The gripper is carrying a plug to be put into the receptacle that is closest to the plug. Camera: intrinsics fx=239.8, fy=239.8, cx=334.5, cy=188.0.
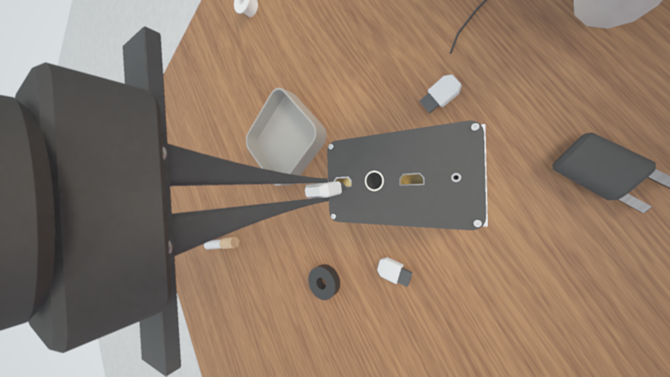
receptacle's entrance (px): [342, 182]
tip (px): [337, 186]
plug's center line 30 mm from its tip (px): [318, 190]
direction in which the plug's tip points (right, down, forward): [0.54, -0.11, 0.83]
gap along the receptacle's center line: 9.8 mm
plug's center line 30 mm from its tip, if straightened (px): [318, 187]
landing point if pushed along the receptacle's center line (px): [343, 186]
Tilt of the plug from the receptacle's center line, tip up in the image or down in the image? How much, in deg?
up, 5°
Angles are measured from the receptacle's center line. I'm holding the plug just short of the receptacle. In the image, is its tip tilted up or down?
Up
